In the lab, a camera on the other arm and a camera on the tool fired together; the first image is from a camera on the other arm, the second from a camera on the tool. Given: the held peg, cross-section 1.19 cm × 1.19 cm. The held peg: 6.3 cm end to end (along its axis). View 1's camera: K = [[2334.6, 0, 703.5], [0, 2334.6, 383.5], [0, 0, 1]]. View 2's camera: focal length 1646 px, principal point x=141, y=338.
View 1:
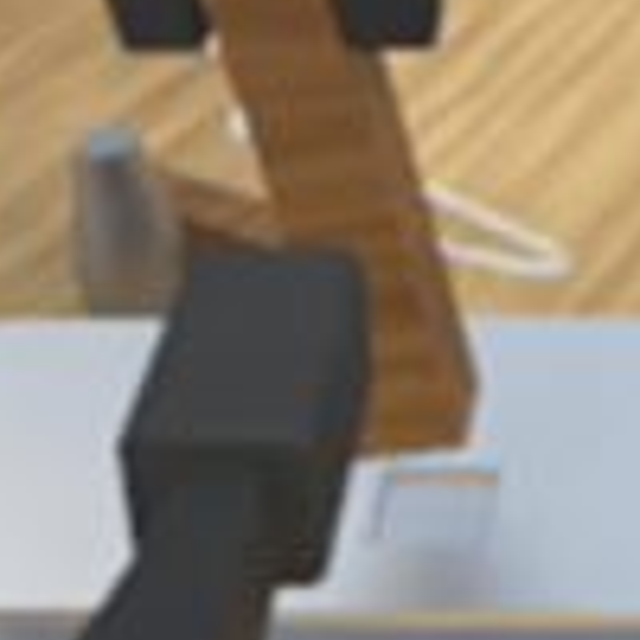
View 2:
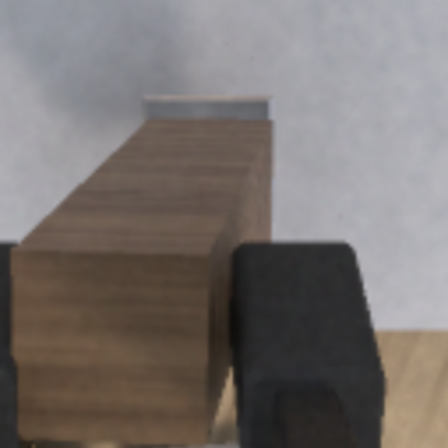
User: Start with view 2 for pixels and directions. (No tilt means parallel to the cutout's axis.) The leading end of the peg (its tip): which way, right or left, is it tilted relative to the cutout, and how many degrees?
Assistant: Right, 8°

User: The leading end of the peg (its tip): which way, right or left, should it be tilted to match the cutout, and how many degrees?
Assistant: Left, 8°

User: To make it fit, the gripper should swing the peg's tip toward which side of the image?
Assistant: Left
